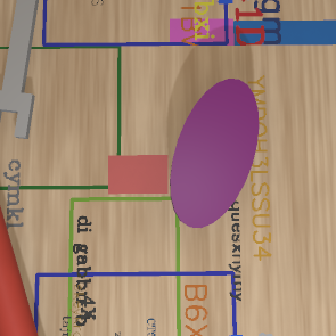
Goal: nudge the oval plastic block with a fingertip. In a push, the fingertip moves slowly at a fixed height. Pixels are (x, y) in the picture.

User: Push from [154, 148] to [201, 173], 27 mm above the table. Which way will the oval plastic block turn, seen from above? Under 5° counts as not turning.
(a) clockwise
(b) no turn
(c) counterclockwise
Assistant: c
